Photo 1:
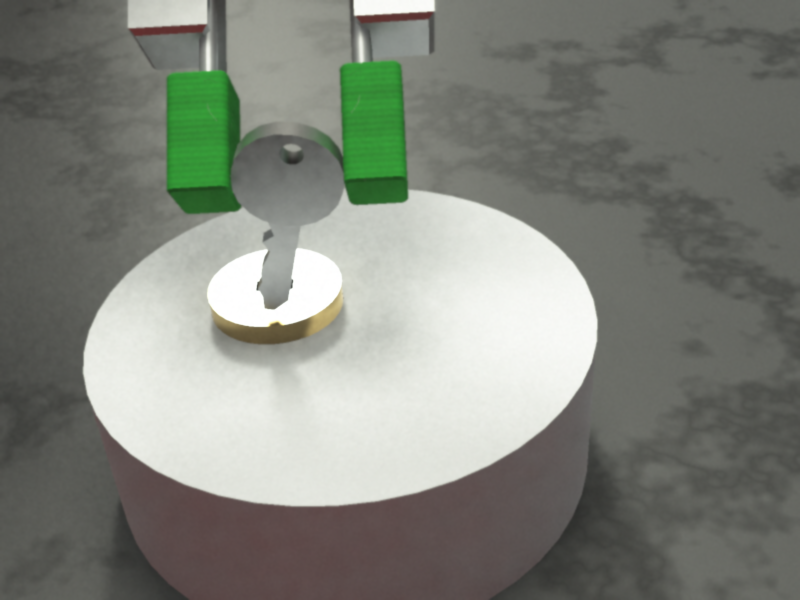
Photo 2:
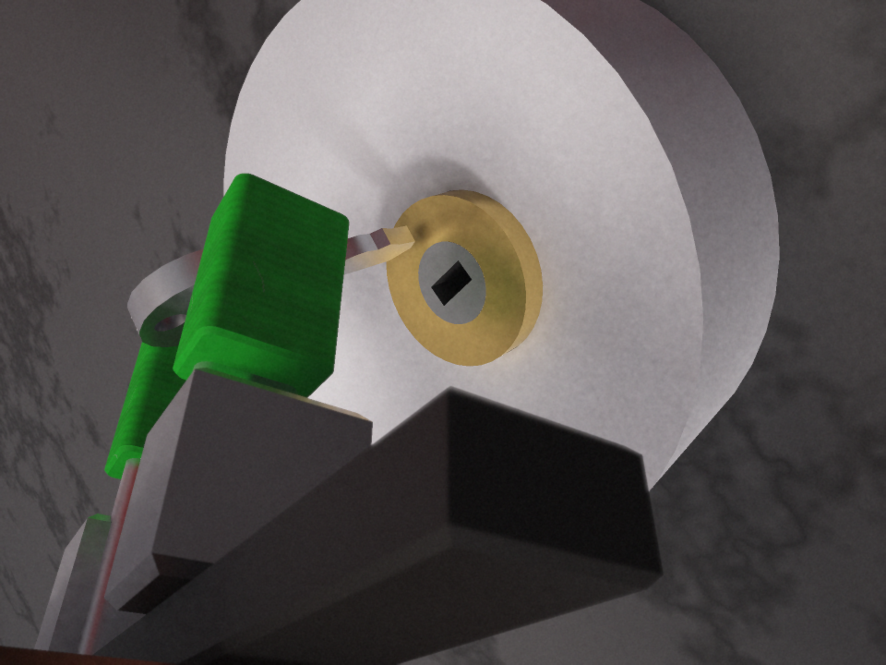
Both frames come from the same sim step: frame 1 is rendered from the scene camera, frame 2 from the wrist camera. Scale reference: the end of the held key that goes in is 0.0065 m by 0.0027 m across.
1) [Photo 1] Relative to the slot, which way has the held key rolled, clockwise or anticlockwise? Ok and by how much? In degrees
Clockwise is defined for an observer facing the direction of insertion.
1° clockwise

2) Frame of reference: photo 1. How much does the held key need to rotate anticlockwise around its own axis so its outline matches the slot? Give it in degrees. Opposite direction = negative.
1

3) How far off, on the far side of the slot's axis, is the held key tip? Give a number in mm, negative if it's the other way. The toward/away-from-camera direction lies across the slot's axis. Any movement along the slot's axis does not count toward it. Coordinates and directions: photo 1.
-8.9

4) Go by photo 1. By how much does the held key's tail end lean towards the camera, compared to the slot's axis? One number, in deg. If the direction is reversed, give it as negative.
9

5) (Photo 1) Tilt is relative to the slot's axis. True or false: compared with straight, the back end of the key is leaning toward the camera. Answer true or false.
true

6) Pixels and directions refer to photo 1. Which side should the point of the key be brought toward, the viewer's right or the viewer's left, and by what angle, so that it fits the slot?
The viewer's right, 12°

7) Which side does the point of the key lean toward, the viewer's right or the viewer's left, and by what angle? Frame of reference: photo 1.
The viewer's left, 12°
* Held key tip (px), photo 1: (269, 304)
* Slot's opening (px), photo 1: (274, 285)
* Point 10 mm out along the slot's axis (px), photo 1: (268, 242)
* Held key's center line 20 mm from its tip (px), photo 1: (281, 222)
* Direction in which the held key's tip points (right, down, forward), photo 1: [-0.19, 0.72, 0.67]
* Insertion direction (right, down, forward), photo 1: [0.05, 0.80, 0.59]
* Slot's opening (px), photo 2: (451, 283)
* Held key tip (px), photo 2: (408, 237)
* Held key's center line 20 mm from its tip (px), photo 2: (283, 274)
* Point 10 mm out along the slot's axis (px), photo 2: (406, 302)
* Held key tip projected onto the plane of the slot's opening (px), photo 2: (417, 234)
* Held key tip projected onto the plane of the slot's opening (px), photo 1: (271, 313)

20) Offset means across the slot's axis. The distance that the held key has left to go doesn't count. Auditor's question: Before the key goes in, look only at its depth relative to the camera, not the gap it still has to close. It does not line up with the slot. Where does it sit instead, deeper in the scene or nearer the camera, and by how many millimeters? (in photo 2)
Deeper in the scene, 3.0 mm

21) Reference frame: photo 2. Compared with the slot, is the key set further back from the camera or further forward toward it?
Further back
